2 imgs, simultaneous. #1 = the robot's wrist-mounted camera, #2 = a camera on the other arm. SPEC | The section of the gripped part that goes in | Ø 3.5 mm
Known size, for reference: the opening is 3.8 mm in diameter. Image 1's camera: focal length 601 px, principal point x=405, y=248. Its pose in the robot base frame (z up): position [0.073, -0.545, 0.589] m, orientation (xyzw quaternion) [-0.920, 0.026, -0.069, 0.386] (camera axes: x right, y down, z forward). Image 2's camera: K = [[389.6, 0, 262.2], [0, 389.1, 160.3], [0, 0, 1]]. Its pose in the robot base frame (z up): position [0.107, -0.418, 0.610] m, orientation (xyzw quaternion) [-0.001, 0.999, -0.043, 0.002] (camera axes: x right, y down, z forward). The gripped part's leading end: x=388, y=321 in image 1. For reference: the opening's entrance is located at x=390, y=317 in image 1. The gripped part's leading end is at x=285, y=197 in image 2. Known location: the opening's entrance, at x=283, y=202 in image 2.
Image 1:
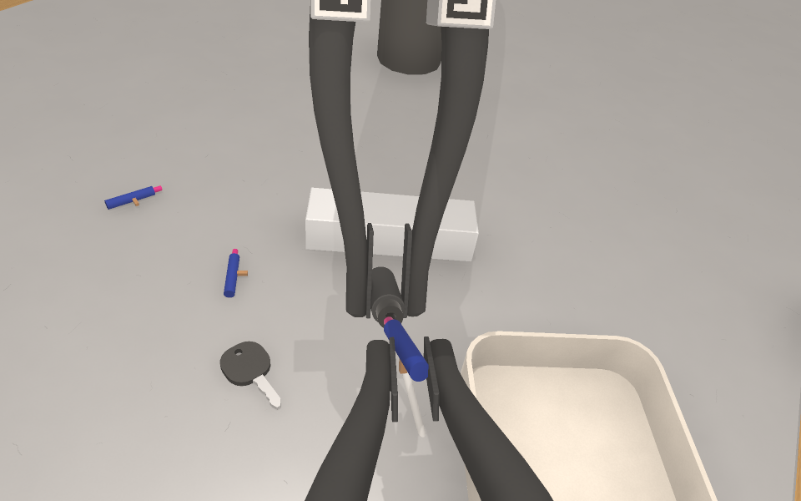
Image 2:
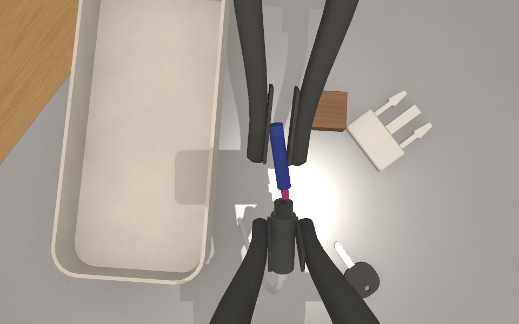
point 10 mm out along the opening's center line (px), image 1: x=394, y=330
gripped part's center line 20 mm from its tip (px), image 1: x=404, y=347
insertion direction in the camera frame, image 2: [0.00, 0.93, 0.37]
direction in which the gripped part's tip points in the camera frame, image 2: [0.15, 0.92, 0.37]
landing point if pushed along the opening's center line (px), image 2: x=285, y=201
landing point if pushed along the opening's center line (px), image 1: x=387, y=318
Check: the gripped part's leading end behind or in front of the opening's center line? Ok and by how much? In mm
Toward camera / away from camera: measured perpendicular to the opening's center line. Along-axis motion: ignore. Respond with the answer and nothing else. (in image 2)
0 mm
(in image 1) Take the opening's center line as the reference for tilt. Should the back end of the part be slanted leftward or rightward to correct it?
It should be slanted leftward.
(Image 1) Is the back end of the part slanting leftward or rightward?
It slants rightward.
